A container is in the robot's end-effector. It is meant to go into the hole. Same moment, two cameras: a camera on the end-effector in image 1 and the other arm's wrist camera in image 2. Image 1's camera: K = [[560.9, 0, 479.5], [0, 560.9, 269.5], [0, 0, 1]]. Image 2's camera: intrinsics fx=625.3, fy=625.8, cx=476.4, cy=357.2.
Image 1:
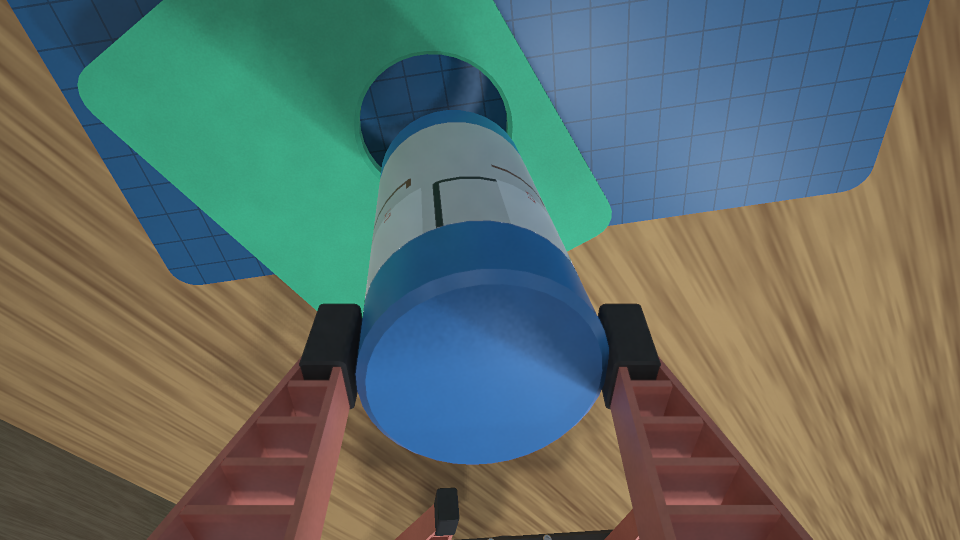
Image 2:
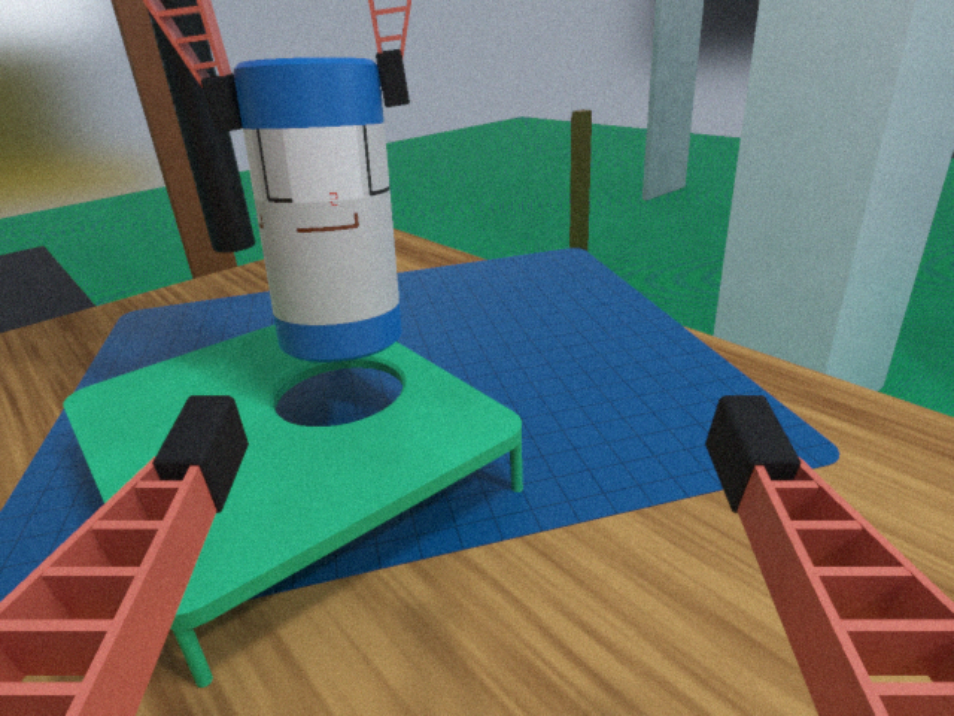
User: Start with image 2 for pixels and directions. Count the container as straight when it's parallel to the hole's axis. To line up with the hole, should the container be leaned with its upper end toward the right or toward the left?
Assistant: Its upper end should be leaned toward the left.
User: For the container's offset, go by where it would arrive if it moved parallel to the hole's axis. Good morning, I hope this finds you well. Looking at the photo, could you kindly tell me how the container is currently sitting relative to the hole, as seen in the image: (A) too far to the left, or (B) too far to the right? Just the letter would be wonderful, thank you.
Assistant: B
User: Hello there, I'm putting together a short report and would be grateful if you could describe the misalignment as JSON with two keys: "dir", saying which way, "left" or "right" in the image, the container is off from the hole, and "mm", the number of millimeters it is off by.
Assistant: {"dir": "right", "mm": 5.1}
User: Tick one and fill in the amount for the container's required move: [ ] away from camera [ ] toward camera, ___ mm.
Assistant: Away from camera, 7.6 mm
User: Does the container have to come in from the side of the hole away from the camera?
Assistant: No
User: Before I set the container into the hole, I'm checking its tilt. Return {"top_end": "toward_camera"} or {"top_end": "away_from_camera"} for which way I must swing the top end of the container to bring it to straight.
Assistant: {"top_end": "toward_camera"}
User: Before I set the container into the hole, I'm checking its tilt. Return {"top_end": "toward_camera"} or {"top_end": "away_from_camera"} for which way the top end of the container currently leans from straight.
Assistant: {"top_end": "away_from_camera"}
